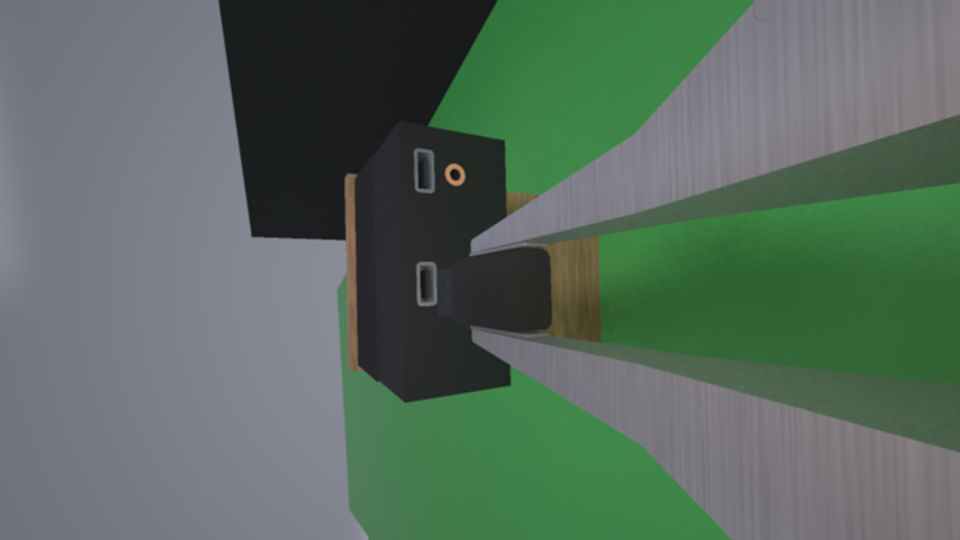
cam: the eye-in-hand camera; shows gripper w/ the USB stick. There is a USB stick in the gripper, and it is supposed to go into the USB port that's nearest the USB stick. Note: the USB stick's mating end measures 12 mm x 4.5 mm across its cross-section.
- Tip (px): (444, 292)
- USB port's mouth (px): (426, 284)
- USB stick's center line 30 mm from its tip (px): (516, 289)
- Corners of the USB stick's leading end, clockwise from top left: (436, 269), (452, 269), (452, 315), (437, 316)
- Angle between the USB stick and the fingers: 4.2 deg
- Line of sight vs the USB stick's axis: 27.2 deg
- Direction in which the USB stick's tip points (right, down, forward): [-0.52, 0.04, 0.86]
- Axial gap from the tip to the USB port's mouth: 28 mm
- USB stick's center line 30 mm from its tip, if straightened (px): (508, 292)
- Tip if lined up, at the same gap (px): (464, 282)
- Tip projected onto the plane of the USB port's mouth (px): (410, 292)

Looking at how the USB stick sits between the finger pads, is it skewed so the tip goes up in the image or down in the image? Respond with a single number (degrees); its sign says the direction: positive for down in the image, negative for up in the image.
0.9

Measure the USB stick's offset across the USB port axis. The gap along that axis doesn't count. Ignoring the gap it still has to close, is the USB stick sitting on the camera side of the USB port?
Yes

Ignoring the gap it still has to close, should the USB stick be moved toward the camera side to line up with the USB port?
No

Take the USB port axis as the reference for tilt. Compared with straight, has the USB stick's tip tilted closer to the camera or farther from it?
Closer to the camera.

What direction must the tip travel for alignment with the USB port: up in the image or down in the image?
Up

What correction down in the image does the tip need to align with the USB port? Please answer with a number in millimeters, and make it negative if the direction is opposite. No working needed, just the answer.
-3
